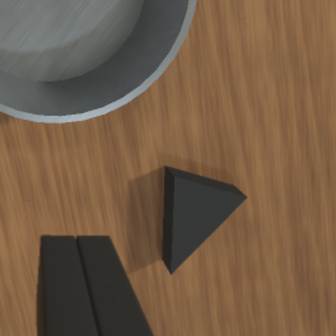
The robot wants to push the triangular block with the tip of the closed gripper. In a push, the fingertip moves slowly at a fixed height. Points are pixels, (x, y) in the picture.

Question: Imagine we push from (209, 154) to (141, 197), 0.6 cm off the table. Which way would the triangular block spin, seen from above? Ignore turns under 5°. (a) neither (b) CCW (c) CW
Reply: b
